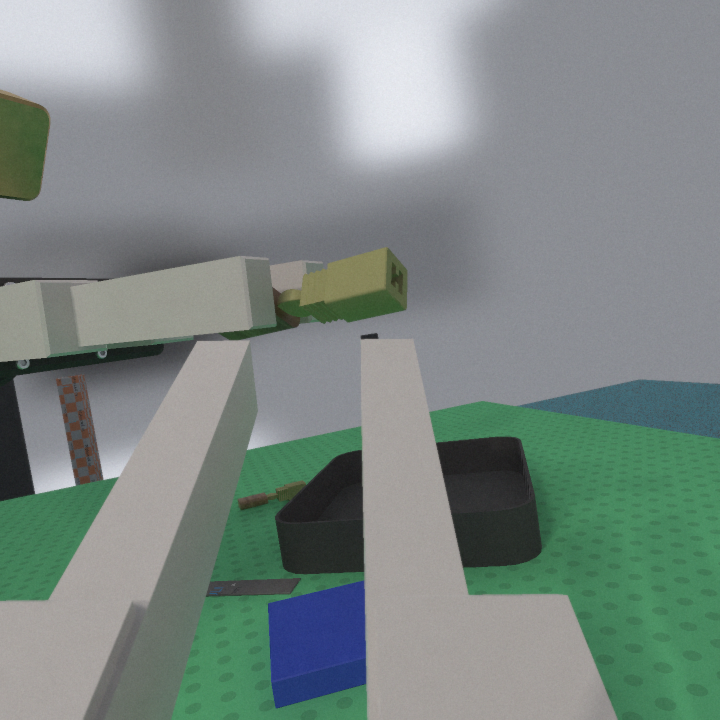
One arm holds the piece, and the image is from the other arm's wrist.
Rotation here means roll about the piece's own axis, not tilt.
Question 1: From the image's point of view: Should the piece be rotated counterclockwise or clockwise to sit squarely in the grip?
counterclockwise
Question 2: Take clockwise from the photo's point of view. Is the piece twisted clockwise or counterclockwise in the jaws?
clockwise
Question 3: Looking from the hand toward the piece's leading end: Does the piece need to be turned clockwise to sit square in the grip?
yes
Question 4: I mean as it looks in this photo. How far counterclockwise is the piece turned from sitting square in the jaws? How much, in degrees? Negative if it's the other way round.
-29
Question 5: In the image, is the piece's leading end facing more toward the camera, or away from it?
toward
